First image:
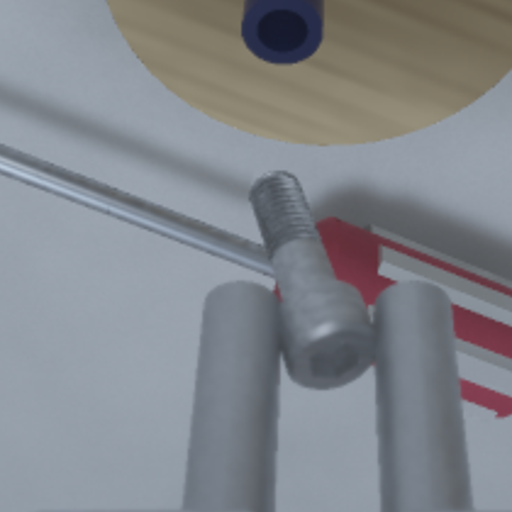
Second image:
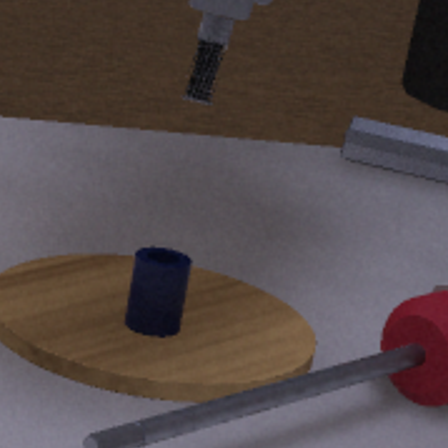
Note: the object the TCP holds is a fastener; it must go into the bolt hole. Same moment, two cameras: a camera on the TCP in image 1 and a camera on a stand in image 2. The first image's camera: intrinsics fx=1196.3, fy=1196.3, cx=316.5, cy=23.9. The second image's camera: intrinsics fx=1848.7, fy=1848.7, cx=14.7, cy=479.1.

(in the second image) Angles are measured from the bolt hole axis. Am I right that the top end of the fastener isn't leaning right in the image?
No
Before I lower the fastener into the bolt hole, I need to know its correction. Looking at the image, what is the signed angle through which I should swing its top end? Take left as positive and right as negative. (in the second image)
5°
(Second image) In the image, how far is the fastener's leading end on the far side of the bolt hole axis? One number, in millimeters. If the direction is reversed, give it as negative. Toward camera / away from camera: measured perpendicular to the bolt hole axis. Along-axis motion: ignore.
-0.2
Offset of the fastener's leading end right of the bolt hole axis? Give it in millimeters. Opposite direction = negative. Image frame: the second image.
1.1
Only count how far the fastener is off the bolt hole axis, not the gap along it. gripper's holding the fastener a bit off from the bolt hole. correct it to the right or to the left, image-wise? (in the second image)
to the left
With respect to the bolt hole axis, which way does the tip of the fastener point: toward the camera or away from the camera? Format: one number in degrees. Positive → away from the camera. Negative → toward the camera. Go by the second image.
-15
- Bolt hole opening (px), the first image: (282, 31)
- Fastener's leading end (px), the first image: (274, 189)
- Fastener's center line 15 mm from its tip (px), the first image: (308, 285)
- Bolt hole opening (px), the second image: (163, 257)
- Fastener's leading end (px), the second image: (196, 101)
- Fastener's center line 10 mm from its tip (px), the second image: (210, 47)
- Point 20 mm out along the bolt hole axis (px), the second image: (181, 156)
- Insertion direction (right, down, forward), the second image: [-0.13, 0.88, 0.45]
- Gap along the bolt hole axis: 30.7 mm
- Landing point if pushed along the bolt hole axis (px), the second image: (169, 258)
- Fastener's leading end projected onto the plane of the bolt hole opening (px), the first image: (283, 37)
